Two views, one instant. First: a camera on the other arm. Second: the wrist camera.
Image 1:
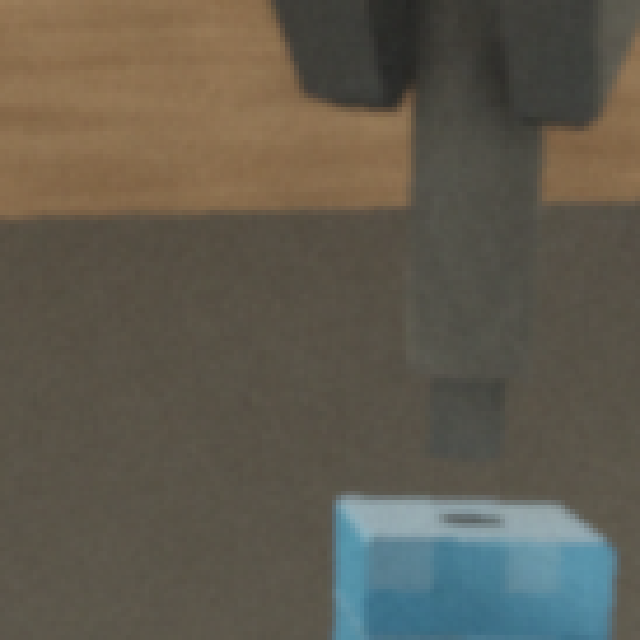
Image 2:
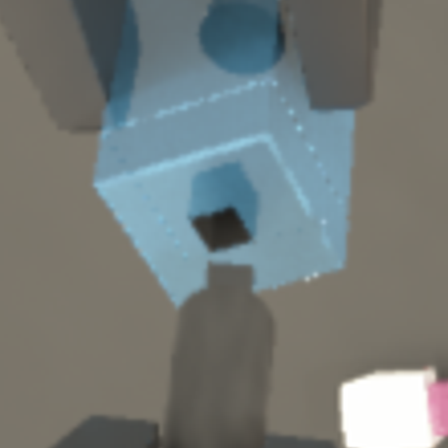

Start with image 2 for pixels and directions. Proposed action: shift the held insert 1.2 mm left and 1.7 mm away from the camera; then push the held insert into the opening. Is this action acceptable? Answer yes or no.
No. That move goes the wrong way. Roll the held insert 27.7° counterclockwise, as seen from its back end. Shift the held insert 1.2 mm left and 1.7 mm towards the camera. Then push it straight in.

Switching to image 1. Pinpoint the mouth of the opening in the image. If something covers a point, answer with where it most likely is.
(471, 519)

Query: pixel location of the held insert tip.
(465, 456)

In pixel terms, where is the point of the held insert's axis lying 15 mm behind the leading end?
(475, 219)

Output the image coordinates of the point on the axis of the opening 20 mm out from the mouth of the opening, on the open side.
(484, 202)

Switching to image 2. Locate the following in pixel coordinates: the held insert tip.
(230, 279)

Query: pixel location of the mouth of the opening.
(221, 230)

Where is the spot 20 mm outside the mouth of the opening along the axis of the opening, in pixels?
(201, 411)

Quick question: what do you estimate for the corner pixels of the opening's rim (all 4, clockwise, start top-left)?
(187, 218), (233, 205), (255, 241), (210, 253)

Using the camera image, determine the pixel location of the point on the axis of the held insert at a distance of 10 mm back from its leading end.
(221, 369)

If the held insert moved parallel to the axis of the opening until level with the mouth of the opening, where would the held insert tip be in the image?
(233, 246)

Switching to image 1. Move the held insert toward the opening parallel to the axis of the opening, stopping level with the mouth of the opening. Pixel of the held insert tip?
(463, 514)
